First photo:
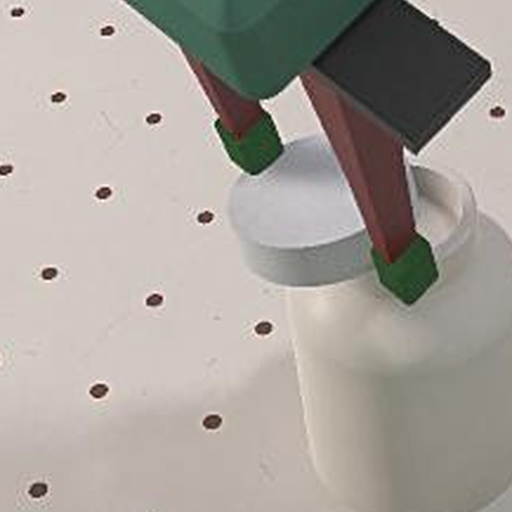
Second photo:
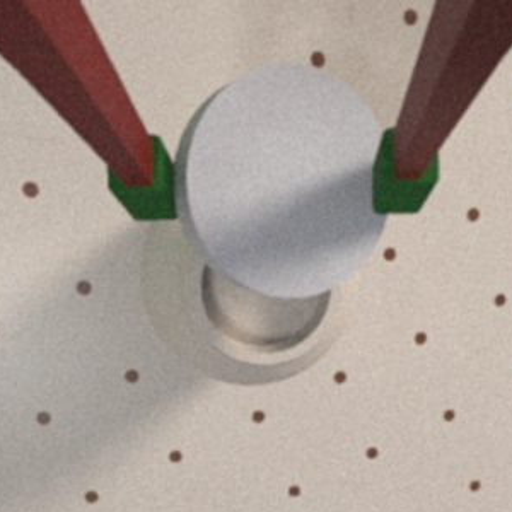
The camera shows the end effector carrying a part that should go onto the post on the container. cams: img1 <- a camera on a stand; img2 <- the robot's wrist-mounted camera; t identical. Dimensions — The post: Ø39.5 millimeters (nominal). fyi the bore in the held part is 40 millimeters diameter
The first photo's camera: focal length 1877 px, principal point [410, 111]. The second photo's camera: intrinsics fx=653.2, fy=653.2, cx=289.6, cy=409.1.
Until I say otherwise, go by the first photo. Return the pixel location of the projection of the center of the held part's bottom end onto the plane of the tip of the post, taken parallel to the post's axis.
[334, 260]
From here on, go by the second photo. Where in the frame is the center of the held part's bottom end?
[274, 188]
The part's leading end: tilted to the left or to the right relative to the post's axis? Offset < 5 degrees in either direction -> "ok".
left
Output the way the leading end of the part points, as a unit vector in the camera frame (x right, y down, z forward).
[-0.39, -0.26, 0.89]
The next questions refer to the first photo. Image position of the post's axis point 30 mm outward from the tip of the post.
[390, 122]
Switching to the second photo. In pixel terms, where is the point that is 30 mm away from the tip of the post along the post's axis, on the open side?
[289, 303]
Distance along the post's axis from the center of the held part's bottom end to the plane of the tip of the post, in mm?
12 mm
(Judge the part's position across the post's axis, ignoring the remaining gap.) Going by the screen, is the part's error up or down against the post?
The error is up on the screen.
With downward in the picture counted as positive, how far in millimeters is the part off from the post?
-23 mm
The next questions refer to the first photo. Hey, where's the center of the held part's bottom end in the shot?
[329, 226]
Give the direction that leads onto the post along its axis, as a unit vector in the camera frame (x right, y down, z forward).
[0.06, 0.73, 0.68]
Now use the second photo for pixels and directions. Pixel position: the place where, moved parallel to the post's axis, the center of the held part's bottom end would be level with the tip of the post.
[265, 190]
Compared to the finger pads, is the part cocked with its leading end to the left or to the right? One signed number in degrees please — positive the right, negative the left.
-23
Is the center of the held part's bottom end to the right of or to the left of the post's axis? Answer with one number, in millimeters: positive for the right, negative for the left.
0
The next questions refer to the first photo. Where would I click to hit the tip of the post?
[398, 209]
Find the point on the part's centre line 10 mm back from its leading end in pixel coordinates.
[320, 194]
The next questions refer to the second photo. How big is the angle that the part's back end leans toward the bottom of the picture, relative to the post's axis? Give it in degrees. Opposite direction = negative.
0
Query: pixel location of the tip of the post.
[267, 288]
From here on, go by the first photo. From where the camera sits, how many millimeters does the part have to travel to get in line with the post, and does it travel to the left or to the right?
17 mm, to the right
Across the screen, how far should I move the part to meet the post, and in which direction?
17 mm to the right
